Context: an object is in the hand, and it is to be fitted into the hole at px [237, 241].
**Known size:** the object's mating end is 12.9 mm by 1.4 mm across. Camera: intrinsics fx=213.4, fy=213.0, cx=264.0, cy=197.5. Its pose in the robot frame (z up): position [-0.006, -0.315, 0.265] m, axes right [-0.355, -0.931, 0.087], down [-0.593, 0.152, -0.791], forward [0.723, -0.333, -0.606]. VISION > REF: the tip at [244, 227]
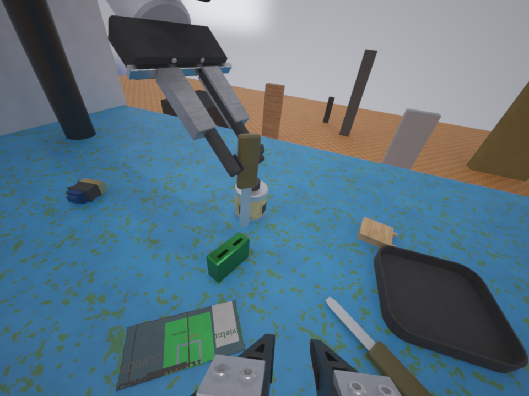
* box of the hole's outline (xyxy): [232, 237, 243, 246]
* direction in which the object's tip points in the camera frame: [-0.10, 0.82, 0.57]
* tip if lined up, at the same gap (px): [237, 233]
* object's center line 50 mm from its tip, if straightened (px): [245, 198]
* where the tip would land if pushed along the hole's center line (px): [243, 235]

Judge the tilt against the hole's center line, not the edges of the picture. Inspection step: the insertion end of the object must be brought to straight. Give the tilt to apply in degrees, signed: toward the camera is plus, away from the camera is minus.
-2°

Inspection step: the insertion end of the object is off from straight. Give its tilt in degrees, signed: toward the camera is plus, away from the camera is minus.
2°

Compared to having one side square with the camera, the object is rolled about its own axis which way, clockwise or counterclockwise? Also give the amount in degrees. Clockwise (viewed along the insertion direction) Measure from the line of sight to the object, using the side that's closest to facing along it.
Hard to tell from this view: somewhere between 10° counterclockwise and 42° counterclockwise. I'd look again from closer, or from another side.

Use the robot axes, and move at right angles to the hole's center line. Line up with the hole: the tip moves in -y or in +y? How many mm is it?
+y, 10.8 mm

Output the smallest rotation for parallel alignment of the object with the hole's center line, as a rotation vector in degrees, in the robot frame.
[-2, -2, 0]

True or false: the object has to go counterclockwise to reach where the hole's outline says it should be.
True.

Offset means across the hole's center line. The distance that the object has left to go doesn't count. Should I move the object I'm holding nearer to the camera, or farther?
I should move it nearer.

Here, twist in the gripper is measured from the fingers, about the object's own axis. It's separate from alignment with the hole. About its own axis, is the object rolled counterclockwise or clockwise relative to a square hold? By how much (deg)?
Unclear from this view: somewhere between 41° clockwise and 9° clockwise. I'd look again from closer, or from another side.

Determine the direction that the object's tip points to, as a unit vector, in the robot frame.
[-0.04, 0.03, -1.00]
